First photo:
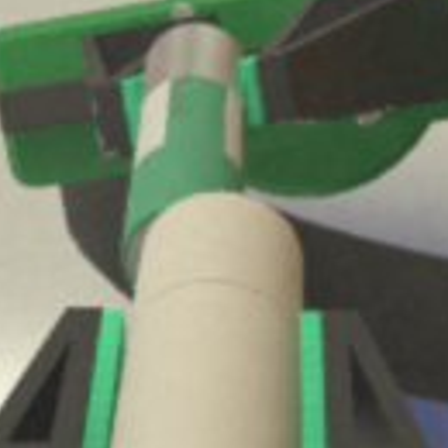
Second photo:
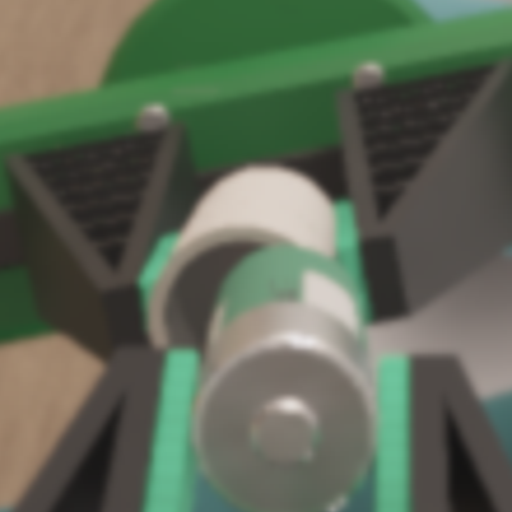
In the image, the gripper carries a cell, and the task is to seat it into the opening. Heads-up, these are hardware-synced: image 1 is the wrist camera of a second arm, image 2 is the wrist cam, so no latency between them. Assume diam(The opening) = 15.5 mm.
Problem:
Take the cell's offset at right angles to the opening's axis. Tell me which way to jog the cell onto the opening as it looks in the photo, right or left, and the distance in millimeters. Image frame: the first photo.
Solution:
Right, 4.5 millimeters
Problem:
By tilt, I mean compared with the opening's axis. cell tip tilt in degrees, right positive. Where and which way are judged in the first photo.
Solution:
2
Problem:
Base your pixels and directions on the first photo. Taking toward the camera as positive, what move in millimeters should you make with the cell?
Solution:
1.0 mm
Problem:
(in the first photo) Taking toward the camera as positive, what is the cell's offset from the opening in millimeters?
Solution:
-1.0 mm
